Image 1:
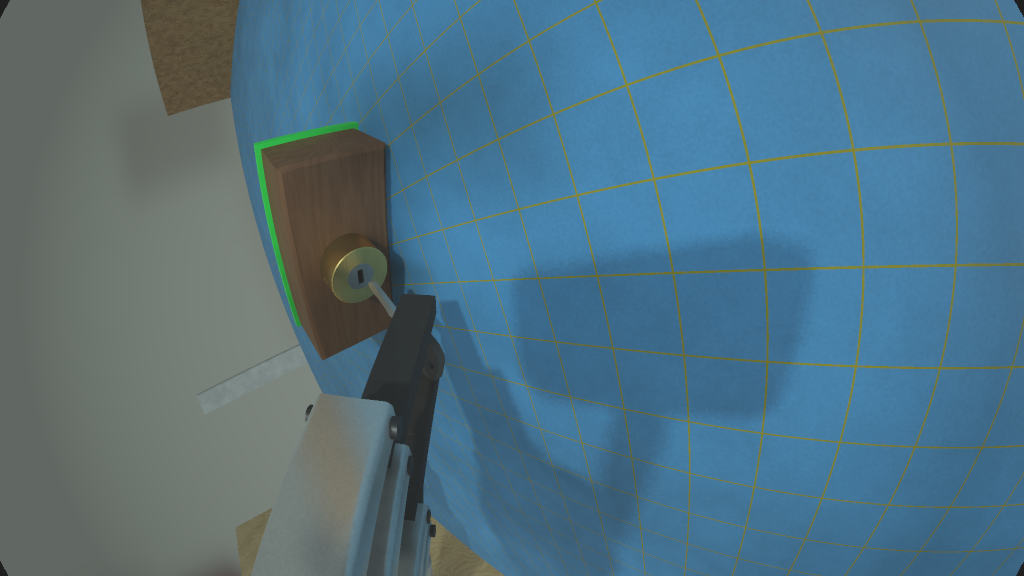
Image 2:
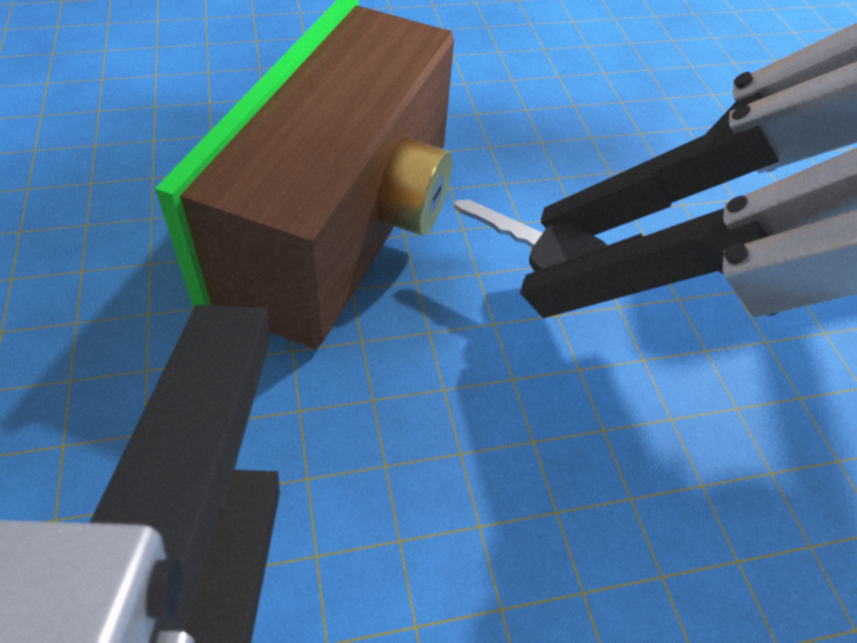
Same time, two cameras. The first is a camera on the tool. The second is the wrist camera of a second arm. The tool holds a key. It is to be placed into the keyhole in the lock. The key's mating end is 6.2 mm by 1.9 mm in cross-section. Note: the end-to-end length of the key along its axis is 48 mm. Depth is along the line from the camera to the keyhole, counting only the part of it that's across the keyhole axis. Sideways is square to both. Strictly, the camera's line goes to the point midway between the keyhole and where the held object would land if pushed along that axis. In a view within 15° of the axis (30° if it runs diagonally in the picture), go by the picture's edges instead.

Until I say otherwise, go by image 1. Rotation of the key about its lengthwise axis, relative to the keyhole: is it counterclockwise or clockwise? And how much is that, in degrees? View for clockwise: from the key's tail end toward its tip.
0°
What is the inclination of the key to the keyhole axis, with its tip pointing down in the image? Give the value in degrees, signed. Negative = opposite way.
-4
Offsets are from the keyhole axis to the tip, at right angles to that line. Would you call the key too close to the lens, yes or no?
No
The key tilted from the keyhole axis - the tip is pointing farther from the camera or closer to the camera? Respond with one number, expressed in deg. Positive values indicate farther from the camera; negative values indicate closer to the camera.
-8
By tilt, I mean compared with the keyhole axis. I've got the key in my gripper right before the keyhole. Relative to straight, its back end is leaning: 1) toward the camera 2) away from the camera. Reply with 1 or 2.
2
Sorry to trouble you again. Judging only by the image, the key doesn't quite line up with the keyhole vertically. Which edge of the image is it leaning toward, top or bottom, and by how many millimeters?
Top, 1.2 mm
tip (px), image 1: (370, 283)
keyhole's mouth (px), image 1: (360, 276)
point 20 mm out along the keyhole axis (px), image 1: (384, 302)
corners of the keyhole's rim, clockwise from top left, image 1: (357, 270), (362, 268), (364, 281), (359, 283)
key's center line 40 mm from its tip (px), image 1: (426, 354)
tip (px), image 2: (455, 204)
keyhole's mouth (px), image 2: (436, 194)
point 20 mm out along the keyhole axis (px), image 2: (499, 214)
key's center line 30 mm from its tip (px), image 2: (545, 244)
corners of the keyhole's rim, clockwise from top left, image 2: (441, 184), (440, 190), (432, 204), (433, 198)
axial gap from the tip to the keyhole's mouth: 6.3 mm
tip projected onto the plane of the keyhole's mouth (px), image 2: (436, 197)
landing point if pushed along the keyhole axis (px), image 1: (363, 275)
